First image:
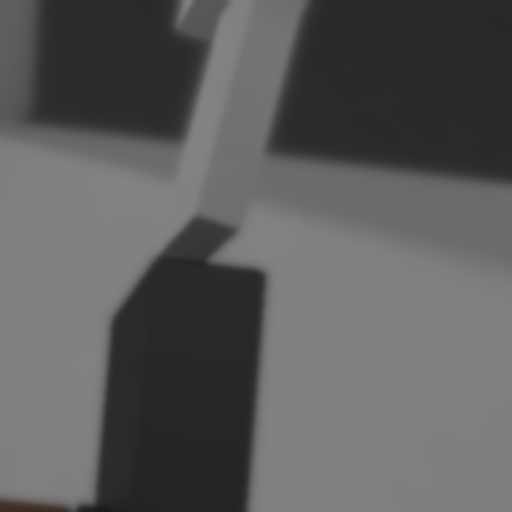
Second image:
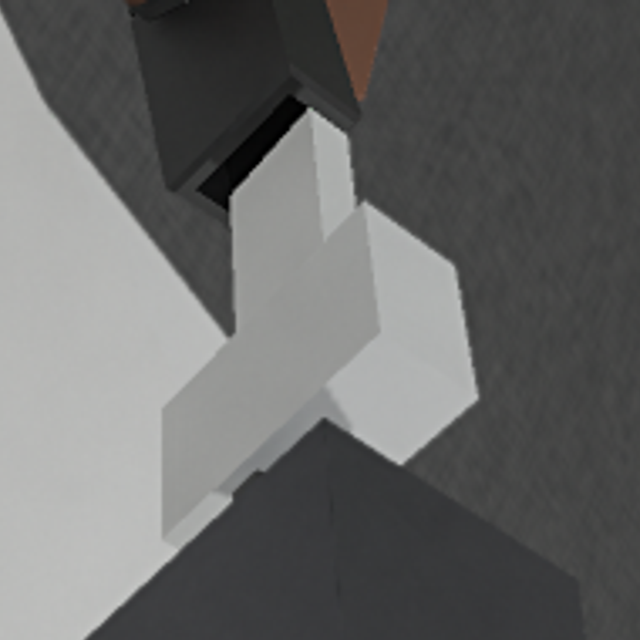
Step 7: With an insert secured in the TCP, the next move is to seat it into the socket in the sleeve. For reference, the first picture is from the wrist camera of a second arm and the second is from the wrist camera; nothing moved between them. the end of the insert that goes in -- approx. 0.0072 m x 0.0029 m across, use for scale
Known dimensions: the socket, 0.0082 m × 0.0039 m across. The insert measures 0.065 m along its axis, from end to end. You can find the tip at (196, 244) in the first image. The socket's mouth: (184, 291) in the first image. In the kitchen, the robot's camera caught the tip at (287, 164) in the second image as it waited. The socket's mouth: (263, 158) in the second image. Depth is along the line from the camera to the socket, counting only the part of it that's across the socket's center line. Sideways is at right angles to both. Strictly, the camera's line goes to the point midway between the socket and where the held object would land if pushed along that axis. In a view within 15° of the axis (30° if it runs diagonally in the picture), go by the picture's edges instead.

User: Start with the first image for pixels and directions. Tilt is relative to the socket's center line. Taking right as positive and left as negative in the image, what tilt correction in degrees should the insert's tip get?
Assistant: 10°

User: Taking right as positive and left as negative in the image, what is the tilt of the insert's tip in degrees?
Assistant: -10°

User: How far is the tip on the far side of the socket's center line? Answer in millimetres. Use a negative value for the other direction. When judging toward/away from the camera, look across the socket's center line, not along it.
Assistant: -1.5

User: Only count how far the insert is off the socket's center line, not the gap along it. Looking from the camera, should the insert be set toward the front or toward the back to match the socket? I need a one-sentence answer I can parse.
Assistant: It should be set toward the back.

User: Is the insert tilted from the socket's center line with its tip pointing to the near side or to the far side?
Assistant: near side

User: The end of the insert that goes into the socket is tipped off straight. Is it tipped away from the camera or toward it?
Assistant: toward

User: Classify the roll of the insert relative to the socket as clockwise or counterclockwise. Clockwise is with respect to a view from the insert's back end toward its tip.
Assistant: counterclockwise
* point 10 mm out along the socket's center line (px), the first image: (198, 129)
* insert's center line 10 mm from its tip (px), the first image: (239, 87)
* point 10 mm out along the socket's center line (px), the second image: (292, 268)
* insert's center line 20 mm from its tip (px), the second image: (304, 373)
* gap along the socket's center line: 2.3 mm
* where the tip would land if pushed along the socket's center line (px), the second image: (280, 139)
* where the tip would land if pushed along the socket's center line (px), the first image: (193, 282)

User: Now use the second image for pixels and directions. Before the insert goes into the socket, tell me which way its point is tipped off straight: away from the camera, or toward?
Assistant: Away
